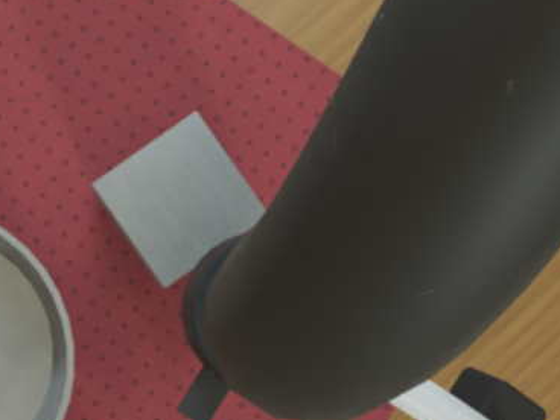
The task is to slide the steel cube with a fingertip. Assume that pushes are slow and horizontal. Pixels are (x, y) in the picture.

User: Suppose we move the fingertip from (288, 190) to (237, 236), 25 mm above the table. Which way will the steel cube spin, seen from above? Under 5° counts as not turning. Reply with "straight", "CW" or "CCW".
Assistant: CW
